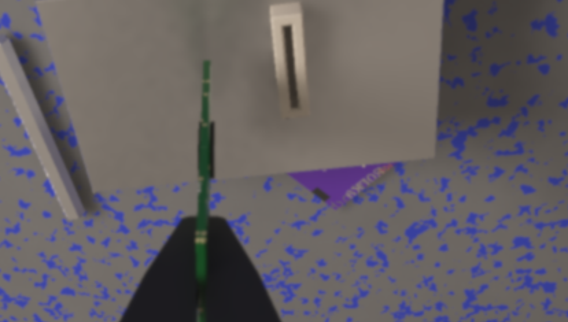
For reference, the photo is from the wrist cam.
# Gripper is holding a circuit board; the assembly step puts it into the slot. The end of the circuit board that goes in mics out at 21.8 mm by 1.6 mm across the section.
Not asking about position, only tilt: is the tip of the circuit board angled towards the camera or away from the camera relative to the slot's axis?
Away
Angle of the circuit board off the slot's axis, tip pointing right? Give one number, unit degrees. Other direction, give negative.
-0.7
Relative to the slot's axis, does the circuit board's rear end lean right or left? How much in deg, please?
0.7 degrees right
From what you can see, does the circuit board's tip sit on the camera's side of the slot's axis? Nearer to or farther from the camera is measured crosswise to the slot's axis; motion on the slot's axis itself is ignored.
No
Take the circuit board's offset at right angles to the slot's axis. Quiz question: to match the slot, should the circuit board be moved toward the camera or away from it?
Toward it
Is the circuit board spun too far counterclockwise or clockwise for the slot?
Clockwise
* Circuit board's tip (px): x=207, y=101
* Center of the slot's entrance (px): x=291, y=69
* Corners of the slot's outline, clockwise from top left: x=283, y=27, x=292, y=26, x=298, y=109, x=290, y=109
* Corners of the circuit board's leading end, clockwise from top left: x=203, y=59, x=210, y=59, x=211, y=140, x=204, y=140
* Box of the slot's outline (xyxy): [283, 26, 298, 109]
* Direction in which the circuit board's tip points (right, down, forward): [0.00, -0.62, 0.78]
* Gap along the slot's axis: 3 mm
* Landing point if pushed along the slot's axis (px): x=207, y=94
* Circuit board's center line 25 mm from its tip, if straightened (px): x=204, y=164
